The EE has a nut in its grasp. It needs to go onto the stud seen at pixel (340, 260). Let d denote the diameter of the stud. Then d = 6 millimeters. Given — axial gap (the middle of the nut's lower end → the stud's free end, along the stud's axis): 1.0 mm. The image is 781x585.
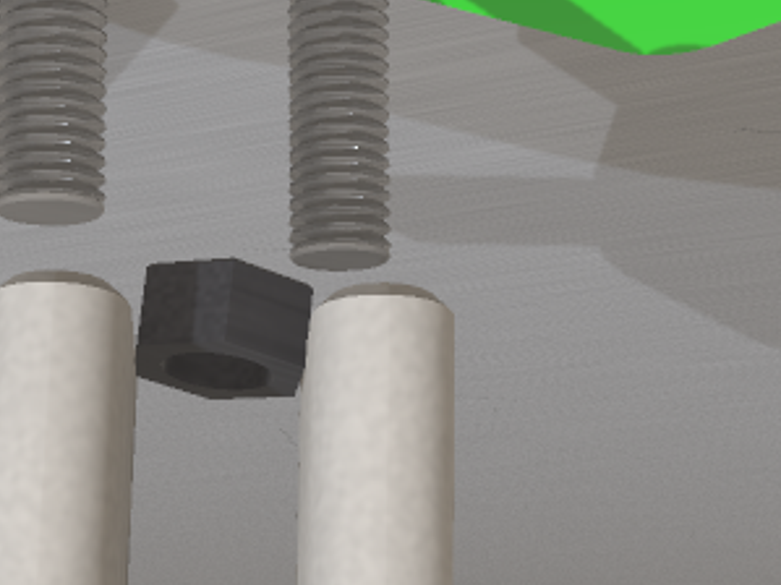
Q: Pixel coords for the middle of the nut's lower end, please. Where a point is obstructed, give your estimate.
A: (227, 289)
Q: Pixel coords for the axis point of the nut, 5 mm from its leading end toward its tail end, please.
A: (217, 370)
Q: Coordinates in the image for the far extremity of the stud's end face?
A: (338, 271)
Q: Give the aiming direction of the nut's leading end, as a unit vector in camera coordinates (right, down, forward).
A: [0.10, -0.95, 0.30]
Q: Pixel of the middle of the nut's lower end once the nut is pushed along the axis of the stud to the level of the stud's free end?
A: (227, 272)
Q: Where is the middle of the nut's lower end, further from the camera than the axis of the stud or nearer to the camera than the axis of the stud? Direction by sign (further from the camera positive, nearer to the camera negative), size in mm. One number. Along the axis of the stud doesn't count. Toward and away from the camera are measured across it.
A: +2.9
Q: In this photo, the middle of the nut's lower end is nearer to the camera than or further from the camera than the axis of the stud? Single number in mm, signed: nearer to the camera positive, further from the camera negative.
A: -2.9
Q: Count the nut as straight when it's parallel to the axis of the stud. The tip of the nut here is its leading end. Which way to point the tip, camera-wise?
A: Toward the camera.
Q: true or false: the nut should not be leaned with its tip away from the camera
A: true
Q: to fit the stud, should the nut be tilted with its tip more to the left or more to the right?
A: left
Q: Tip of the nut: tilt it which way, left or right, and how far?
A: 6.1° to the left
